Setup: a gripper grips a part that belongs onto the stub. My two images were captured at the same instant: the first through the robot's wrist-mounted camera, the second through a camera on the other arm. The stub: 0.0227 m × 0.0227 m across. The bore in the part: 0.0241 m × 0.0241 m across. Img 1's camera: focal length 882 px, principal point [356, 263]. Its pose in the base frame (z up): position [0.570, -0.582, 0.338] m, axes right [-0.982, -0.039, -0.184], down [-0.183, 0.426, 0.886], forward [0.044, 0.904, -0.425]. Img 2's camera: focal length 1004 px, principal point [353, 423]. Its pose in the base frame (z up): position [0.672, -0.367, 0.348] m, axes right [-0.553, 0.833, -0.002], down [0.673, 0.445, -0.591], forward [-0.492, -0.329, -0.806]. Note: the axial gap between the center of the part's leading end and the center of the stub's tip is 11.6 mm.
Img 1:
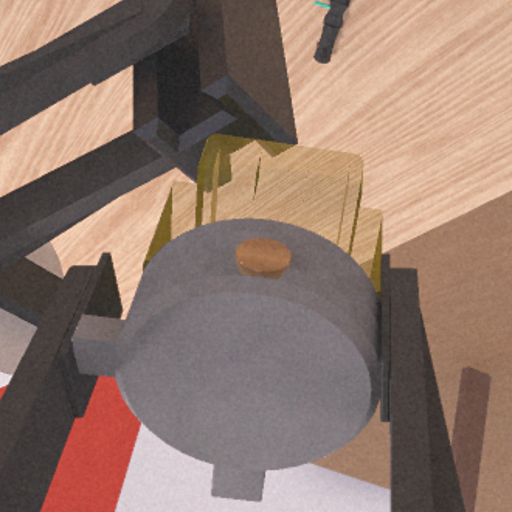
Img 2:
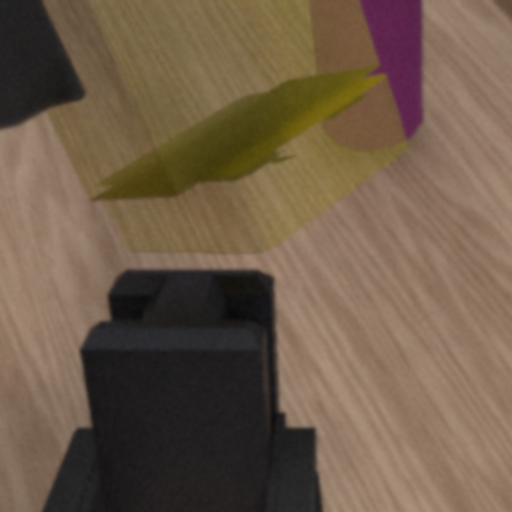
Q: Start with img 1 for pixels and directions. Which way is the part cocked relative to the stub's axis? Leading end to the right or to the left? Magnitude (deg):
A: Right, 10°
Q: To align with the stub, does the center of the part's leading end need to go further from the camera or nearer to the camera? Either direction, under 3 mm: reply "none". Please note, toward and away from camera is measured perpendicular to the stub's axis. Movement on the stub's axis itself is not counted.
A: Nearer
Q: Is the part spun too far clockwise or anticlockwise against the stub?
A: clockwise
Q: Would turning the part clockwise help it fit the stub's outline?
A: No.
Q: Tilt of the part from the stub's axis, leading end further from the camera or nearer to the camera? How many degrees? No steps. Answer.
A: Further, 16°
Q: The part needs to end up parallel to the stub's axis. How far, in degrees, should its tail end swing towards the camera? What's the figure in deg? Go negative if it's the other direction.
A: -16
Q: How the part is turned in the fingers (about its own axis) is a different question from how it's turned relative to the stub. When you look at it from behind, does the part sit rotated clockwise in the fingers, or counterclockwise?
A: clockwise
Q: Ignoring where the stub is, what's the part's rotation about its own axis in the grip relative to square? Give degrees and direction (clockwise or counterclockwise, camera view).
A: 9° clockwise
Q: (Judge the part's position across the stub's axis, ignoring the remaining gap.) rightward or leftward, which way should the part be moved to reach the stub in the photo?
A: leftward
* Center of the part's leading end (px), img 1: [279, 208]
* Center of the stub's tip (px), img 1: [218, 145]
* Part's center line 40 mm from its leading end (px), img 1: [254, 348]
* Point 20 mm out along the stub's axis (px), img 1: [224, 224]
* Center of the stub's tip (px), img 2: [182, 297]
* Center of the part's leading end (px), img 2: [267, 199]
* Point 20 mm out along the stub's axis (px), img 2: [168, 147]
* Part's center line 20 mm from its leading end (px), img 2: [205, 48]
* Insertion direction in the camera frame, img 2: [0.00, 0.85, 0.52]
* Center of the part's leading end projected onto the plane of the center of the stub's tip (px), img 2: [271, 281]
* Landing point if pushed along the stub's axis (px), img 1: [273, 165]
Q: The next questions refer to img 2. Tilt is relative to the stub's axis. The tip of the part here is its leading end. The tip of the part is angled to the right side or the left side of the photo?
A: It is angled to the right side.
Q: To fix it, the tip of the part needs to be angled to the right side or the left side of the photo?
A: It needs to be angled to the left side.
